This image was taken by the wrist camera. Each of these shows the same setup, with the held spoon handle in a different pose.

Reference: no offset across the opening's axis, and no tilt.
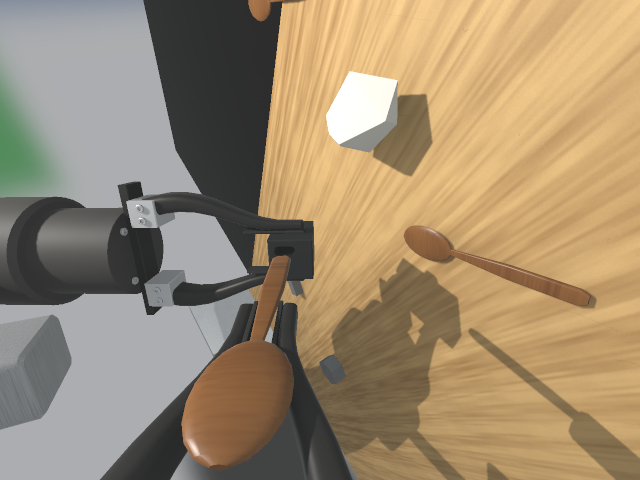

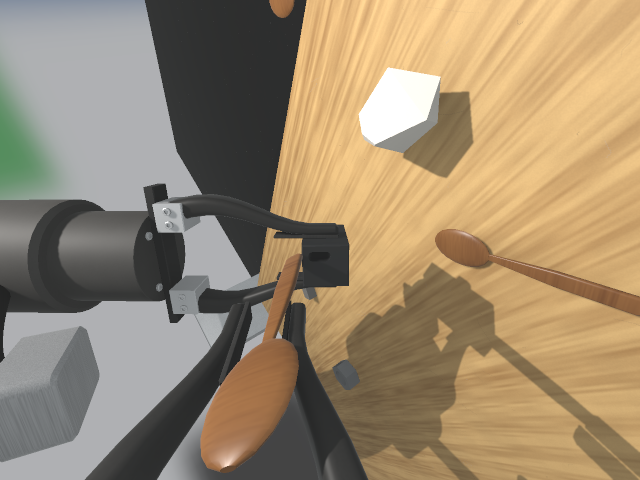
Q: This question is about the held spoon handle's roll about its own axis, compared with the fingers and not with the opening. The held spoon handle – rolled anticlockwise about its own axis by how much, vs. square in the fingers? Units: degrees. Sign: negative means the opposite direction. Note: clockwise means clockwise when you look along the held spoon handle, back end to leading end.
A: 25.6

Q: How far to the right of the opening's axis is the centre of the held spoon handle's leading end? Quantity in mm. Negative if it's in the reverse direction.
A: -14

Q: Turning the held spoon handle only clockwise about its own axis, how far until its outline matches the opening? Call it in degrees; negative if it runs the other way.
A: 25.6

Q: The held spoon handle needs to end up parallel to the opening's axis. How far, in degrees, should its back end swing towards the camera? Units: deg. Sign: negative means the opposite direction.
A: 1.0

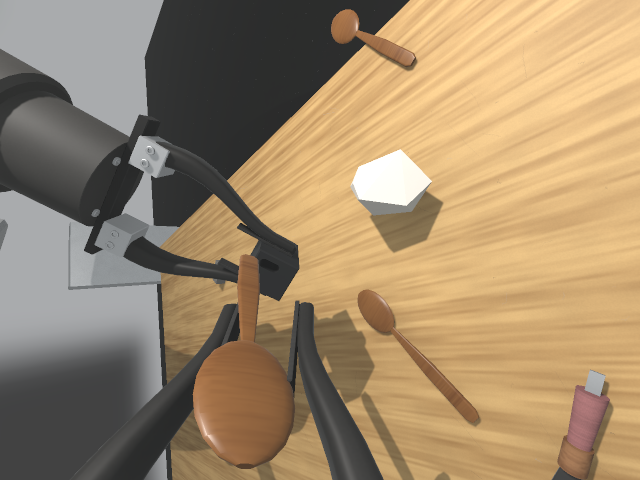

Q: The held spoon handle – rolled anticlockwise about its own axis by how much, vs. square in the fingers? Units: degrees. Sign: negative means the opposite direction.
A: -23.1

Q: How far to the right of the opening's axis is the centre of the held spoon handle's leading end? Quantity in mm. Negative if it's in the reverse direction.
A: -13

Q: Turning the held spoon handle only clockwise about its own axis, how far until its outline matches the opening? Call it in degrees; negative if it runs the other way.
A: 9.0
